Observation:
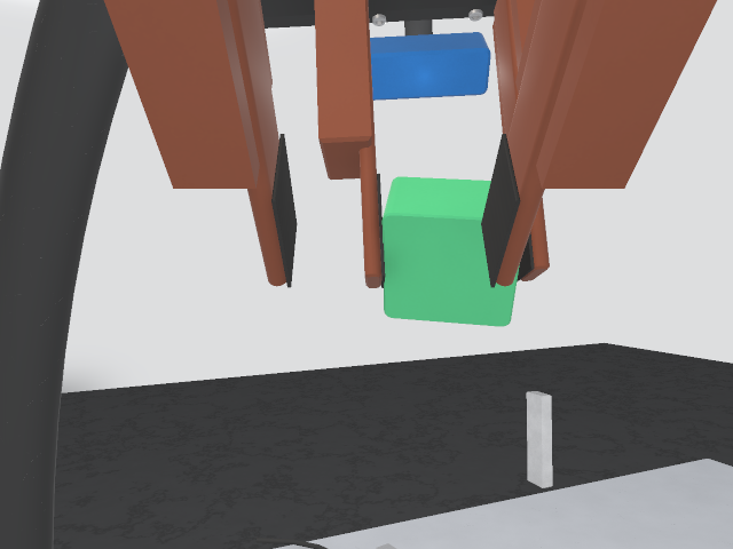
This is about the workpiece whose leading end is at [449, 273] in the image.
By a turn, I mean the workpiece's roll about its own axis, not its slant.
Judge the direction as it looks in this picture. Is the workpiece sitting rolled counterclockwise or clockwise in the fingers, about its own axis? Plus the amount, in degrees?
0.7° clockwise

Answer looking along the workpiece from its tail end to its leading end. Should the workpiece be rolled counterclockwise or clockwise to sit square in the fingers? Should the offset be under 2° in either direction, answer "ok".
ok

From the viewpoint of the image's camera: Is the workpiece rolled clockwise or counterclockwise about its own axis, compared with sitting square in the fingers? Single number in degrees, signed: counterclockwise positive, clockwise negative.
-0.7
